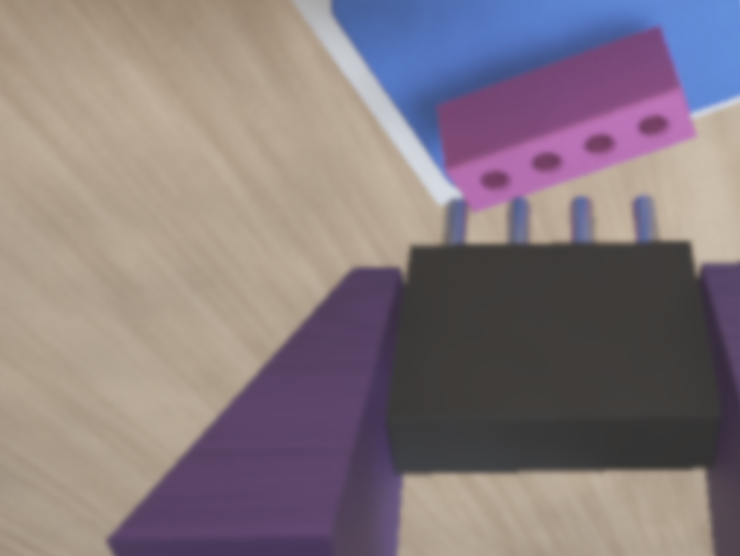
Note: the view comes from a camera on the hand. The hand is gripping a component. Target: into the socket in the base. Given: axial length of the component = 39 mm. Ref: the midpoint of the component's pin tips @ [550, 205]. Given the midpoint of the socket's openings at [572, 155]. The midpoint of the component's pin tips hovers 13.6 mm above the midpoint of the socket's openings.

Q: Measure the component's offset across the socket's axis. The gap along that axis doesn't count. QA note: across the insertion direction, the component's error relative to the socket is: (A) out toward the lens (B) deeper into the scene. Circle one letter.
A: A
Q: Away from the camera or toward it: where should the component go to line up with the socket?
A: Away from it
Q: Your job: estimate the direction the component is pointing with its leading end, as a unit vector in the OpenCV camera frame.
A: [-0.02, -0.64, 0.77]
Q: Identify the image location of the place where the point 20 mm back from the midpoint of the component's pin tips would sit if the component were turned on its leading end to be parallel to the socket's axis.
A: [574, 335]
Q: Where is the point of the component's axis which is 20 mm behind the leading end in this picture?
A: [551, 313]
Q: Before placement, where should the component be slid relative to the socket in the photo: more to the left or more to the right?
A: It should be slid more to the right.
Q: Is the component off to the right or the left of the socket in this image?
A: The left
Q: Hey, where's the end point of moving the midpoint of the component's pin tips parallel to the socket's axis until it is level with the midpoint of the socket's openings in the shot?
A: [536, 129]
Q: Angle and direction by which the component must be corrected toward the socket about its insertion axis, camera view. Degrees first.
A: 20° counterclockwise
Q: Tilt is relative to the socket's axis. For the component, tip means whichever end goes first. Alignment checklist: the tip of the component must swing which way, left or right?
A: left
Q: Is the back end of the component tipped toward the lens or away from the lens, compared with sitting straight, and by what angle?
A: Toward the lens, 13°
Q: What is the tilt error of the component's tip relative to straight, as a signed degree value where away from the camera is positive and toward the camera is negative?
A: +13°
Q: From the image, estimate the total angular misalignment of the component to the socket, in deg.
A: 14
